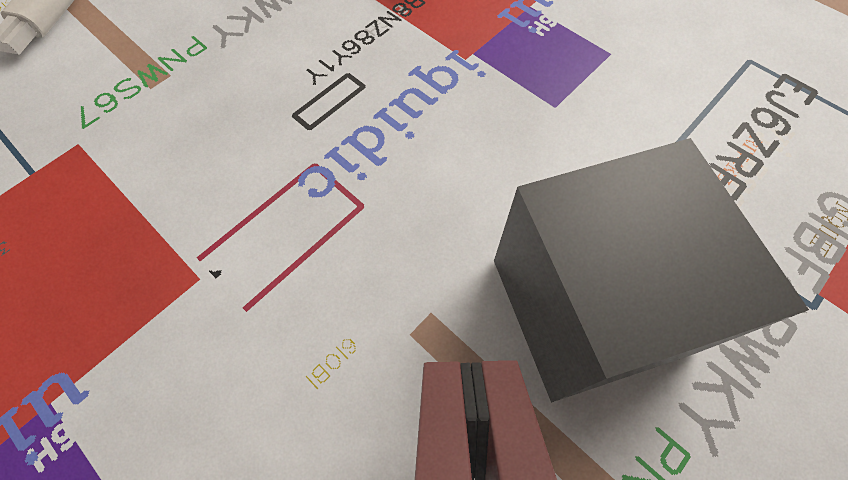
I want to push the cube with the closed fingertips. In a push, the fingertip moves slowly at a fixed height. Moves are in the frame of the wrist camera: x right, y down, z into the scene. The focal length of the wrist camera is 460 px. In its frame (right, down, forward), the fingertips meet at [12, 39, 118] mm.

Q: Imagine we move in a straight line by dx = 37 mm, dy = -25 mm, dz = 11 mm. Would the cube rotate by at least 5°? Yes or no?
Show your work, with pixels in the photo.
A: The push goes from [469, 393] to [596, 293].
In the photo, it goes mostly right.
The center of mass is at [615, 279]. Projected to the push's height, it's at [631, 265].
The push's line passes through the center of mass.
Pushing right, through the center of mass, slides it with almost no turn.
Answer: No
